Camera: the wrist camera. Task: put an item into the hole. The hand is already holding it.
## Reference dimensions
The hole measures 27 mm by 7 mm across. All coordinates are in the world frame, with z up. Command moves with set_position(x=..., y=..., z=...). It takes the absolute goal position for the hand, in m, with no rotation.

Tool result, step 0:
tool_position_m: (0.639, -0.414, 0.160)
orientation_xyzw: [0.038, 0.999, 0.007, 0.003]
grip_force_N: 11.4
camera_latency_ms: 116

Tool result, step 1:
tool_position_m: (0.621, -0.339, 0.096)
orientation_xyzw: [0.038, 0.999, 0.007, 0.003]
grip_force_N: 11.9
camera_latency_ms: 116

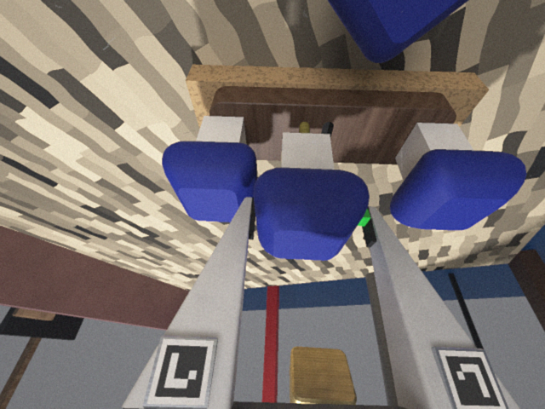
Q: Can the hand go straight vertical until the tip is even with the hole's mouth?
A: set_position(x=0.621, y=-0.339, z=0.084)

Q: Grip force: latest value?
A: 11.9 N

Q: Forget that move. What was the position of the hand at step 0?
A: (0.639, -0.414, 0.160)
